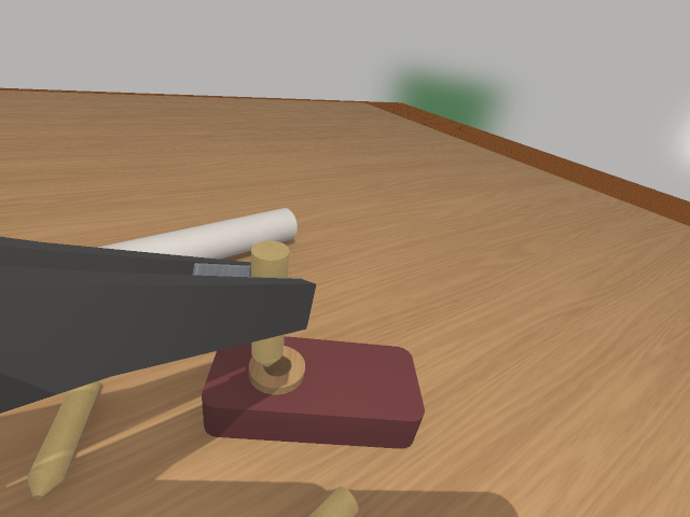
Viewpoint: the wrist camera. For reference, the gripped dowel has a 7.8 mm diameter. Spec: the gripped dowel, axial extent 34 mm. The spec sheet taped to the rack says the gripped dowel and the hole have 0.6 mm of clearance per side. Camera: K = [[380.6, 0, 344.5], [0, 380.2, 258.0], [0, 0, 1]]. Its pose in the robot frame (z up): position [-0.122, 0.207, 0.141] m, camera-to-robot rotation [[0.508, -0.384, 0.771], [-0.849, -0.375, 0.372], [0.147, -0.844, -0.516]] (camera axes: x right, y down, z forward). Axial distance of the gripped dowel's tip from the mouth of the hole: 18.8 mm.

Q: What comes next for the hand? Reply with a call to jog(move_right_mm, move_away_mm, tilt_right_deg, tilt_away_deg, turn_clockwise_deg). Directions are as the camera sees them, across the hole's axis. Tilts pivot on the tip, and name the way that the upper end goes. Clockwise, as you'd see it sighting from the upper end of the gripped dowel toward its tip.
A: jog(2.9, 16.8, 1, 1, 0)
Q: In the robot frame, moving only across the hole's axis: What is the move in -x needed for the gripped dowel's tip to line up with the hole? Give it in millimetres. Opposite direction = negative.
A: -15.2
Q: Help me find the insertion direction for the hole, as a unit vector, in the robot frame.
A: [0.00, 0.00, -1.00]
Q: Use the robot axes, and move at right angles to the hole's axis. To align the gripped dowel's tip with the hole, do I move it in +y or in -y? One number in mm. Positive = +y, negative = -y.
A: 7.8
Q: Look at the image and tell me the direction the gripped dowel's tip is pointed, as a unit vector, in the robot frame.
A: [0.02, -0.01, -1.00]
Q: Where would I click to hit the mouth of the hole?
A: (277,365)
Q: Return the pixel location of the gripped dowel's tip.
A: (267,364)
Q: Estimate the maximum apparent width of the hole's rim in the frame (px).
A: 28 px
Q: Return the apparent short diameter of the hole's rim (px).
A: 21 px
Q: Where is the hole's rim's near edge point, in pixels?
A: (276,376)
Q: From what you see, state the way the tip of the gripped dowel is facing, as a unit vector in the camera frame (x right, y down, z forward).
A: [-0.13, 0.84, 0.53]
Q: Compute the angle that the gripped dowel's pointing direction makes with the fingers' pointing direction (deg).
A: 65 degrees
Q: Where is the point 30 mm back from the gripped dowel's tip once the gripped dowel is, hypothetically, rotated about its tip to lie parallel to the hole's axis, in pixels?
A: (273,266)
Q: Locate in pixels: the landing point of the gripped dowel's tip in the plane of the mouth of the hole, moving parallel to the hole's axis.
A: (264,411)
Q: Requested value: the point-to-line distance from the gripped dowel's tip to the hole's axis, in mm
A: 17.1 mm
